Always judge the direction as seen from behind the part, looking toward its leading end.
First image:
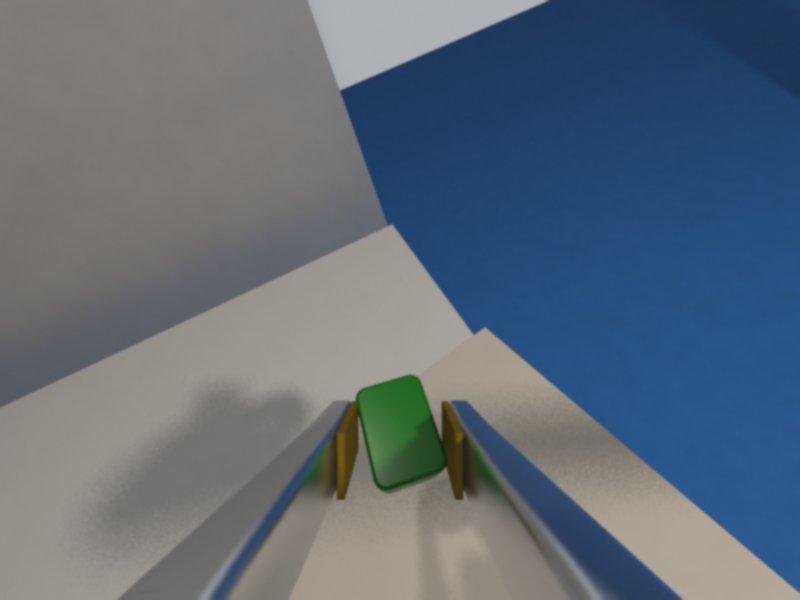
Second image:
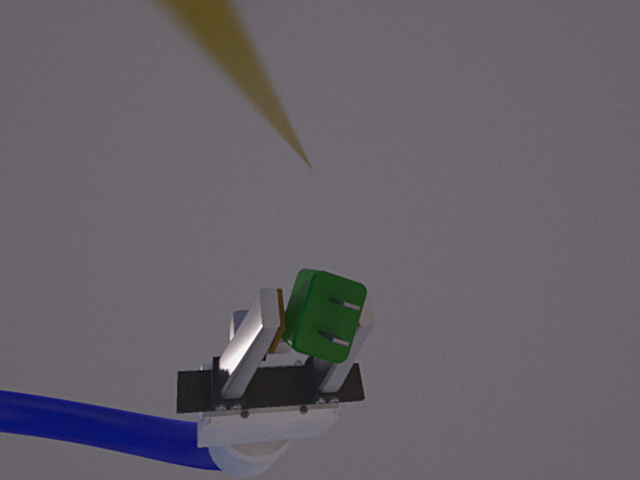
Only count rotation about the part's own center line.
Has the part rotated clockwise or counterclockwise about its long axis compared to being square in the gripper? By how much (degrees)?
Counterclockwise, 16.8 degrees
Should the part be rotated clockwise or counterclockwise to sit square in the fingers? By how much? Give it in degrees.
Clockwise, 16.8 degrees
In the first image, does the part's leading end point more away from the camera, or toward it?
Away
